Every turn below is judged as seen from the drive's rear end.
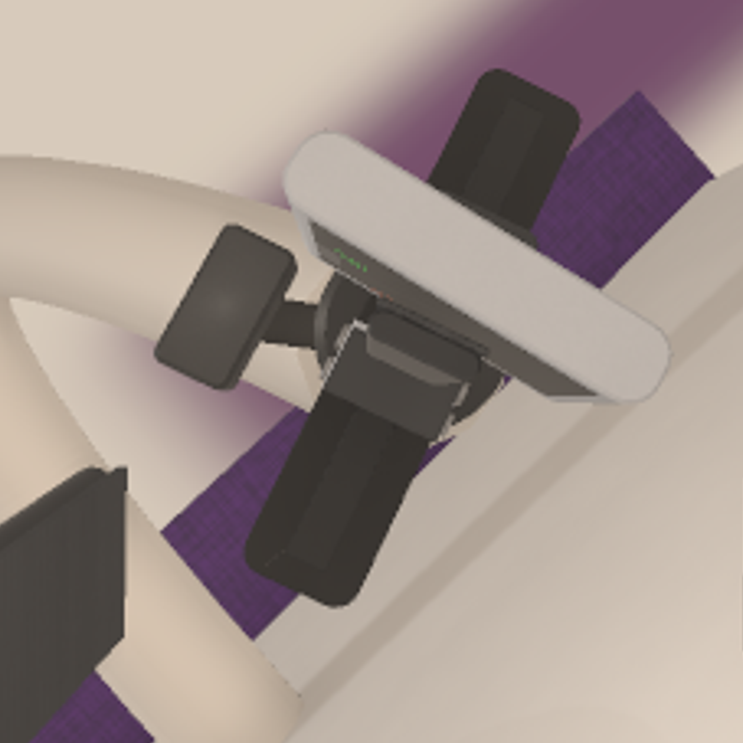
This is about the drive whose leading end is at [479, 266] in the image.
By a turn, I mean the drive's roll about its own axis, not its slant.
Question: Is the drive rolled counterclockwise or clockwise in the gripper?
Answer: counterclockwise

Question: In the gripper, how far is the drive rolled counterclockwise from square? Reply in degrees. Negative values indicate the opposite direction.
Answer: 5.5
